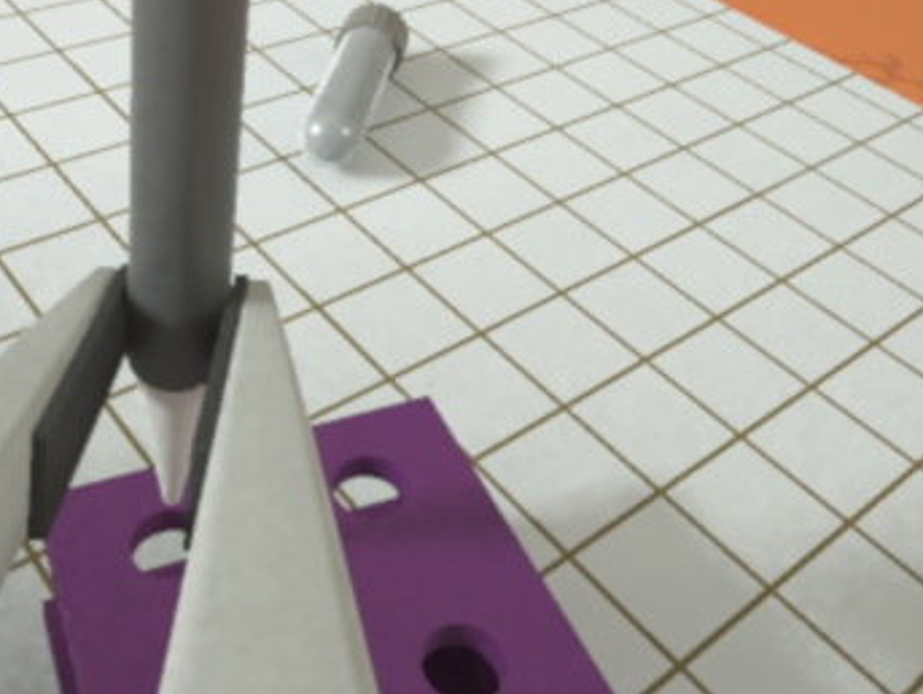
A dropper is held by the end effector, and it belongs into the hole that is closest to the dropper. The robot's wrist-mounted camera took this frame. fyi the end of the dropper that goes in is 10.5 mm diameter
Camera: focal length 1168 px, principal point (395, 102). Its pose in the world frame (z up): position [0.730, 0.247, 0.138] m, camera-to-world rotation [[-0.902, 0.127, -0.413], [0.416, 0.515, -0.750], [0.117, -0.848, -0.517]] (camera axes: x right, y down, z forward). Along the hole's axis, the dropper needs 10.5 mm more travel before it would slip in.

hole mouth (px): (172, 543)
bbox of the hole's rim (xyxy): [130, 509, 213, 578]
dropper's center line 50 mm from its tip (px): (184, 180)
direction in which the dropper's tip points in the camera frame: [-0.12, 0.87, 0.49]
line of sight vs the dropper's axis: 42°
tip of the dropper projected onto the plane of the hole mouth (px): (170, 550)
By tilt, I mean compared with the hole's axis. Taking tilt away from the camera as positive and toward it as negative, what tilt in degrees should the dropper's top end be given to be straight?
-2°
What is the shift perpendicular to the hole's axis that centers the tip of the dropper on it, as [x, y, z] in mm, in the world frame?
[-0.6, -1.1, 0.0]
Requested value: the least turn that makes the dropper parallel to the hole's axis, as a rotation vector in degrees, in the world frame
[-2, 1, 0]
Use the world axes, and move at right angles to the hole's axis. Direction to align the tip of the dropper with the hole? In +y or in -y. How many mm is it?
-y, 1.1 mm
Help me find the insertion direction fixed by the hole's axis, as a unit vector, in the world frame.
[0.00, 0.00, -1.00]
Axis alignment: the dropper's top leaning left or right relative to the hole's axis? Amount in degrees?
0°
